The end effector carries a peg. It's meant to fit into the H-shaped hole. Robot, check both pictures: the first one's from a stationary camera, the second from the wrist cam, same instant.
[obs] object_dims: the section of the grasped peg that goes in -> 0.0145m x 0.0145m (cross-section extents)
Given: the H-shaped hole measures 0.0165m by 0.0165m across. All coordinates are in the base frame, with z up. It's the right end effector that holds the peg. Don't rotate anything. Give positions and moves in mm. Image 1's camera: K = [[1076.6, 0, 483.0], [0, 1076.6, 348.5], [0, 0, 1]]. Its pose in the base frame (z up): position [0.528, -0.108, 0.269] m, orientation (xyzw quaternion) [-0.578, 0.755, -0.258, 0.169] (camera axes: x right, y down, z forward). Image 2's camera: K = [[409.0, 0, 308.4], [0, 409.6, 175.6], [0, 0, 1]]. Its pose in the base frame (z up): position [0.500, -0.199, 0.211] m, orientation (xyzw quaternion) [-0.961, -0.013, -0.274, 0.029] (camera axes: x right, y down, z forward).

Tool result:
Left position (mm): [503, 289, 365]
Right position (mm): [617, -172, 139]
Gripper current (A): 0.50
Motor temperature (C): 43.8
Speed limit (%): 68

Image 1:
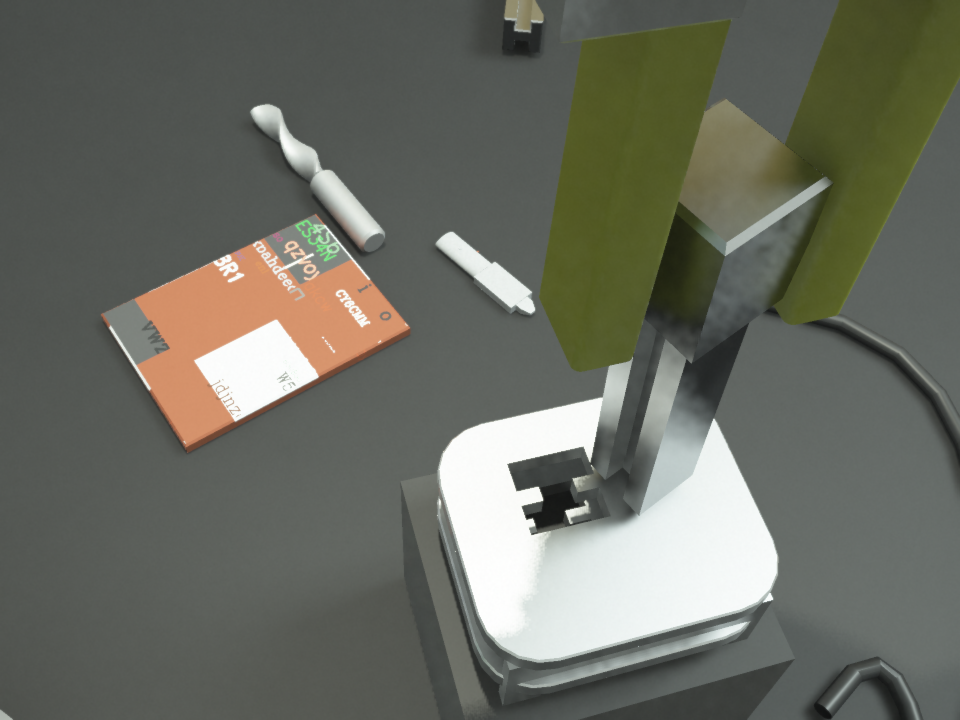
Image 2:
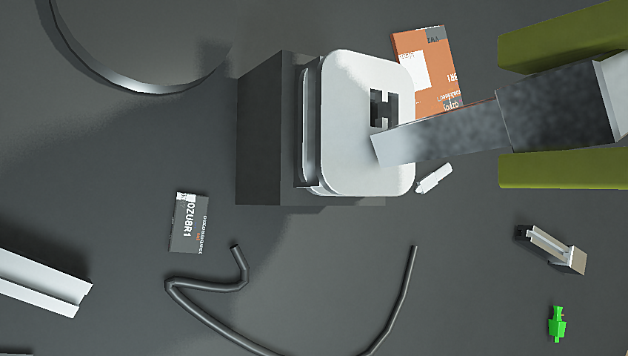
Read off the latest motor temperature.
43.8 C
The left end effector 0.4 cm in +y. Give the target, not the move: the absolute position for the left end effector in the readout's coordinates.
[503, 293, 365]
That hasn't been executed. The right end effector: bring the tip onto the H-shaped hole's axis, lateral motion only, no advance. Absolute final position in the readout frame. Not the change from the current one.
[618, -155, 139]
